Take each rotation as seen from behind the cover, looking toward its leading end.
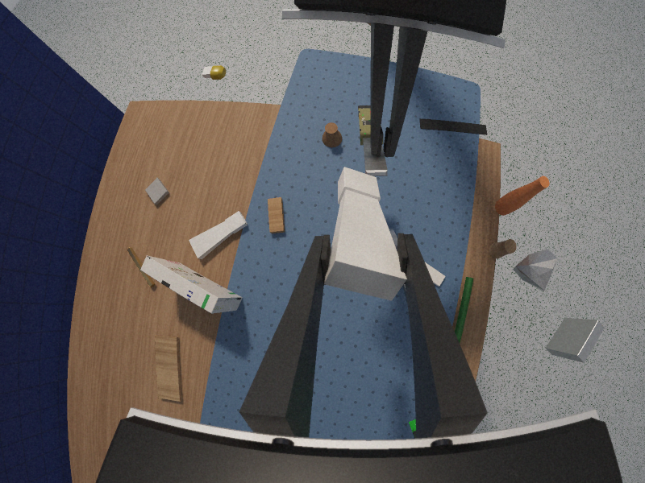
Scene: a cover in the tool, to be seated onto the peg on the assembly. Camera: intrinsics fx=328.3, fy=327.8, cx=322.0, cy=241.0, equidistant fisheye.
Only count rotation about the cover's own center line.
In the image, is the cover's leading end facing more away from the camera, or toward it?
away

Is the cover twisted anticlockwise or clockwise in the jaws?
clockwise

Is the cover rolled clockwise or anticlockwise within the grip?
clockwise
